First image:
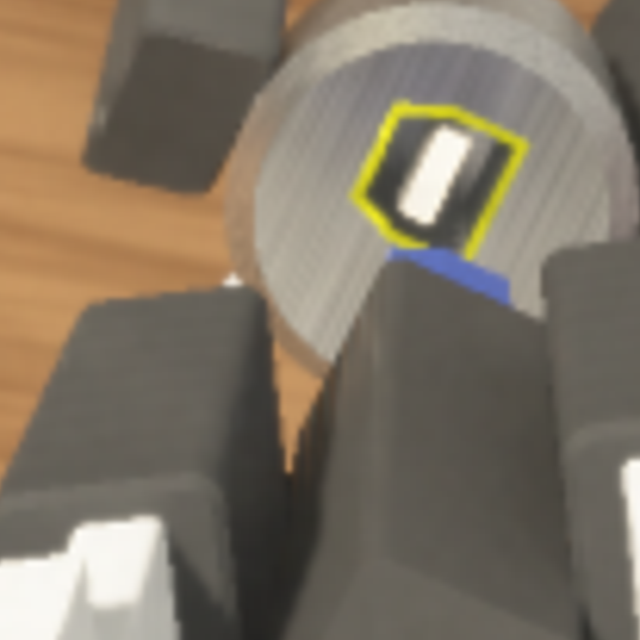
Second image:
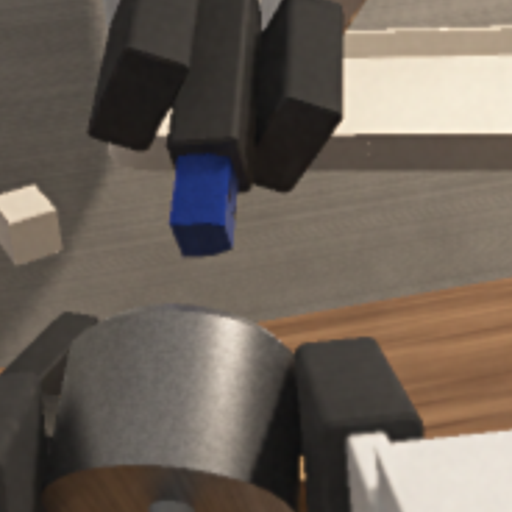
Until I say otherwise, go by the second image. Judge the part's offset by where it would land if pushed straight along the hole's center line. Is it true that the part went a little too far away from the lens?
Yes
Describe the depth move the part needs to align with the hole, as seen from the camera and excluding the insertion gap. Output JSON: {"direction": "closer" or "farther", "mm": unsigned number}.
{"direction": "closer", "mm": 3.2}
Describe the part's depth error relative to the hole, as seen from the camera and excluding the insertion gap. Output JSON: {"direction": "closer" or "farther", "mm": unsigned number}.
{"direction": "farther", "mm": 3.2}
